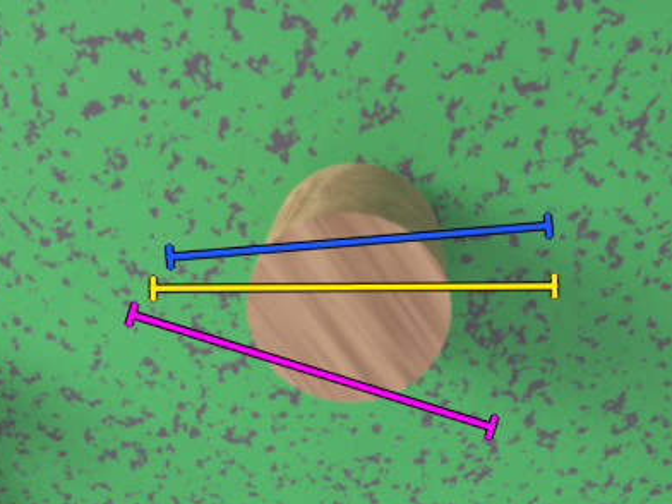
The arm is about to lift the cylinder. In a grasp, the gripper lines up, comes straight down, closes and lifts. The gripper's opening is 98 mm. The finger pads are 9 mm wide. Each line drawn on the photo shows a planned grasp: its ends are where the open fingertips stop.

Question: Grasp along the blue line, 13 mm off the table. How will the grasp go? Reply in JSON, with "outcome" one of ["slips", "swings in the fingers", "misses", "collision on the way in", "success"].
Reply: {"outcome": "success"}
